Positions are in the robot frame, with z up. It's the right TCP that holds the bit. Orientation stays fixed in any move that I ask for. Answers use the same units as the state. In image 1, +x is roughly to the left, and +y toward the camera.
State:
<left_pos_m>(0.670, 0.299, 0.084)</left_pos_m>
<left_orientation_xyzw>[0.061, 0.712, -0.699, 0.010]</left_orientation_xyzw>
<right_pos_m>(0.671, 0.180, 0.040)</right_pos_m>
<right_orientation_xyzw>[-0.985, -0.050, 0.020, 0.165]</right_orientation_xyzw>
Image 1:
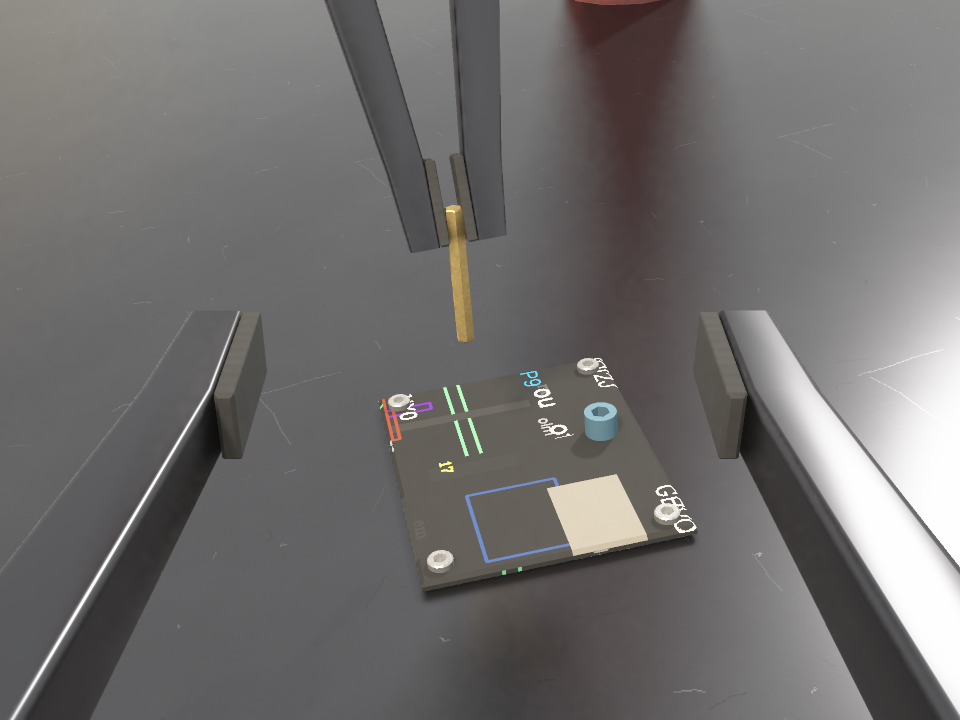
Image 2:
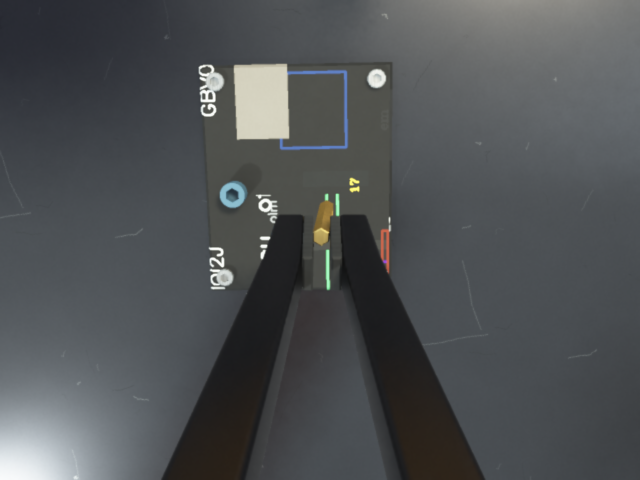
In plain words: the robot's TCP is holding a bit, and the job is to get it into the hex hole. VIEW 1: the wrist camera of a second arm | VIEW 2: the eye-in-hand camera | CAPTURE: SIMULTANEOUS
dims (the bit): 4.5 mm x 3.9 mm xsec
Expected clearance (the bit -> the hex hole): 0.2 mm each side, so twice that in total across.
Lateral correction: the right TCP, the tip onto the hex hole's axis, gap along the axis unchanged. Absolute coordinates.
(0.638, 0.176, 0.040)
